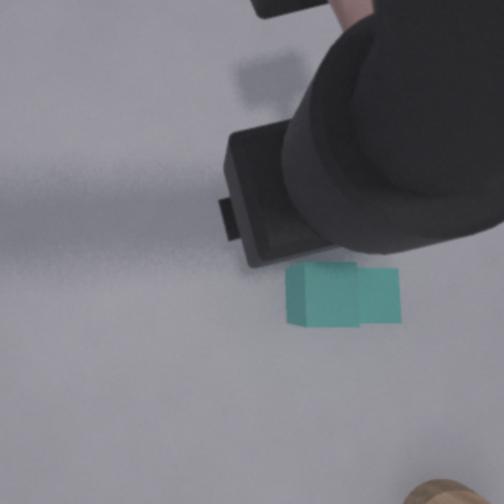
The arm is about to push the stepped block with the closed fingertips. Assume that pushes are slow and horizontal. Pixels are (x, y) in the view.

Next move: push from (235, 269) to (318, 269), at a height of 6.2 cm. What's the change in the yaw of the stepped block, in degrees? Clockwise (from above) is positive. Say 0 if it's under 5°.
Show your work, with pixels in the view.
In the view, it goes mostly right.
The center of mass is at (328, 295). Projected to the push's height, it's at (343, 294).
The push's line passes above the center of mass.
Pushing right, above the center of mass, turns it clockwise.
Answer: 13
